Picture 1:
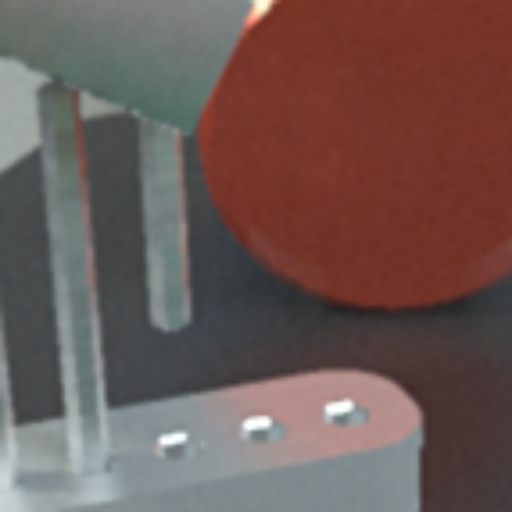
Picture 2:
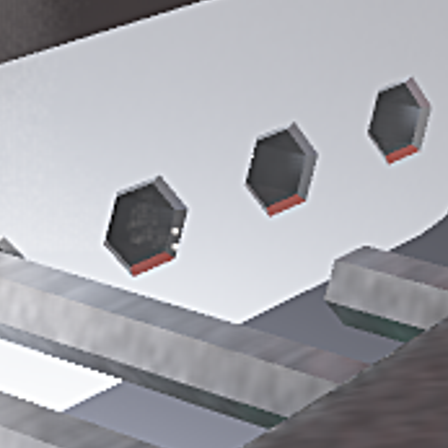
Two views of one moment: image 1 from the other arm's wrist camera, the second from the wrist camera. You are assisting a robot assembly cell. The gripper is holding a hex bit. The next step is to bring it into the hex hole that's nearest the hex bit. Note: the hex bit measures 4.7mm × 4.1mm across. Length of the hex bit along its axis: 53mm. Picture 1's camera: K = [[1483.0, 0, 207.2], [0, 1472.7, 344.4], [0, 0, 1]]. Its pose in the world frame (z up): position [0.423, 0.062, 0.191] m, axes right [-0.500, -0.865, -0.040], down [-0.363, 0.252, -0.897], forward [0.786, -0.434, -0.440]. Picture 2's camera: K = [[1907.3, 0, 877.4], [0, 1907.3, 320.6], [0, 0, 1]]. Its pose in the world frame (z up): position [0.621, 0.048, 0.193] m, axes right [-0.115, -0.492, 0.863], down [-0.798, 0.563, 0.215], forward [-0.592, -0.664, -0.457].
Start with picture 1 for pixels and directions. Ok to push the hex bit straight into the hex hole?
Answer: Yes. It's lined up and straight, so guide it straight in.
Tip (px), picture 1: [171, 322]
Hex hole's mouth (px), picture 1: [178, 447]
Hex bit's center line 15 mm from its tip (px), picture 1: [164, 202]
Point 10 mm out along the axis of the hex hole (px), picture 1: [174, 374]
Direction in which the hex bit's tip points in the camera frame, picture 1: [0.04, 0.90, 0.44]
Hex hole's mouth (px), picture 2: [146, 226]
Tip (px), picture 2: [350, 284]
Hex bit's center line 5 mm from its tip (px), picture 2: [416, 302]
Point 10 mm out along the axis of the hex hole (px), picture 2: [264, 259]
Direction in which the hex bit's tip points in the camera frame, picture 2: [-0.86, -0.22, 0.46]
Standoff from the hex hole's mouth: 16.9 mm
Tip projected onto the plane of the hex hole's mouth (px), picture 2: [146, 226]
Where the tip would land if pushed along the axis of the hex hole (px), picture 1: [178, 447]
